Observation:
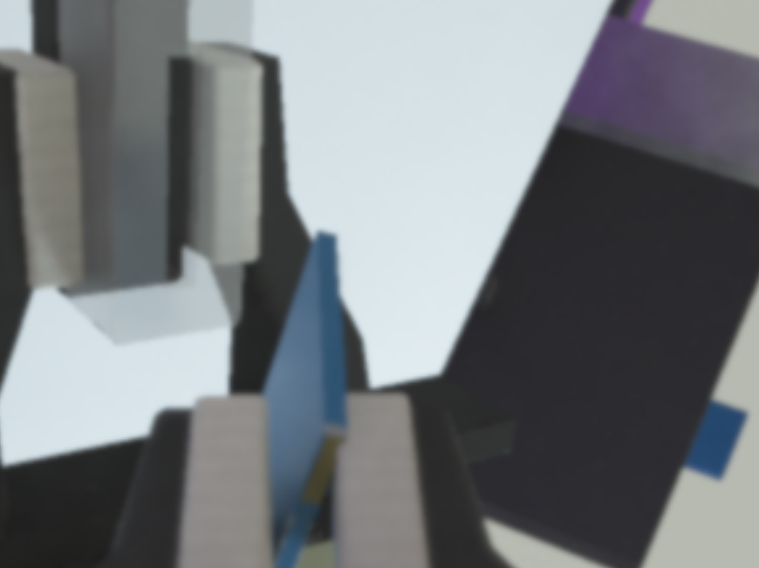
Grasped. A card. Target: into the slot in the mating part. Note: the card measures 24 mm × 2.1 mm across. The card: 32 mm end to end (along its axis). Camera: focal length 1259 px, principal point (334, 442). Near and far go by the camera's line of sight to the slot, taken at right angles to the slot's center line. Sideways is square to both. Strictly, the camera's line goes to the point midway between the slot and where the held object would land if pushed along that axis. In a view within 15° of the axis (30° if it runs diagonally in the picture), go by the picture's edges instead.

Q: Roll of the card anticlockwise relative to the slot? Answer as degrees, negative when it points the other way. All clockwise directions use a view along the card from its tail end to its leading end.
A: -8

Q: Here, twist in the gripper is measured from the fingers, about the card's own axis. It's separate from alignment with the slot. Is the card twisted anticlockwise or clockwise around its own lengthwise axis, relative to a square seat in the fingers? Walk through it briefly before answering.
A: Across its leading end, its midline runs from (286, 323) to (305, 327)
Square in the fingers, that would run from (285, 325) to (305, 325)
So it's rolled about 16° clockwise
Answer: Clockwise

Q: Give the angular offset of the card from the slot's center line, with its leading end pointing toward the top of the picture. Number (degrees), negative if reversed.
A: 27

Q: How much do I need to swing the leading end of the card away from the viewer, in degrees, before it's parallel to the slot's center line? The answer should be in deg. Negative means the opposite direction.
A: -18

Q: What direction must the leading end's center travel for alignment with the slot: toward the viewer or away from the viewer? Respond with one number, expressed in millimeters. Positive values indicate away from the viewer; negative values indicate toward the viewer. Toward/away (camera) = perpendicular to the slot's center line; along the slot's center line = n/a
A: -12.6

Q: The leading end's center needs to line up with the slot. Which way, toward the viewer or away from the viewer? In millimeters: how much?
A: Toward, 12.6 mm
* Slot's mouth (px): (182, 174)
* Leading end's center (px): (295, 325)
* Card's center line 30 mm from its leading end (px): (297, 520)
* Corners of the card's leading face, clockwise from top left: (317, 228), (337, 233), (276, 411), (258, 408)
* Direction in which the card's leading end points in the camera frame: [-0.03, -0.65, 0.76]
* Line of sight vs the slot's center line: 31 degrees
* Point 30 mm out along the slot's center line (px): (329, 268)
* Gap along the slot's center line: 14.9 mm
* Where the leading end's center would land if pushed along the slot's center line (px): (229, 277)
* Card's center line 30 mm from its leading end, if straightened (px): (467, 449)
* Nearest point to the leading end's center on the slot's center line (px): (248, 217)
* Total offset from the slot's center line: 14.2 mm
